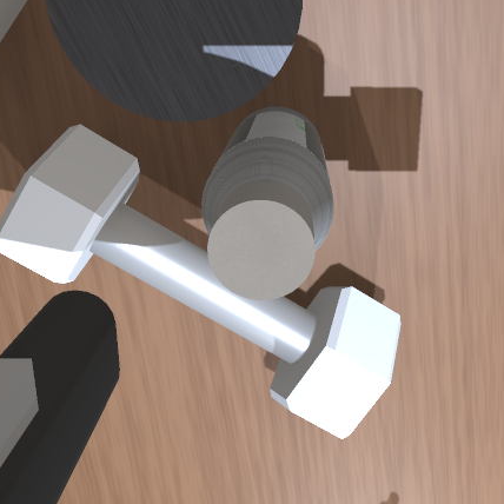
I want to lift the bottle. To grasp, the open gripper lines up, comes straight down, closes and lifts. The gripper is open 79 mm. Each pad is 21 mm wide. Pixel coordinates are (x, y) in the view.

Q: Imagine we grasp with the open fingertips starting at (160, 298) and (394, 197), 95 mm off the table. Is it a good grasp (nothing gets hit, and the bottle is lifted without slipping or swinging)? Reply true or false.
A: true
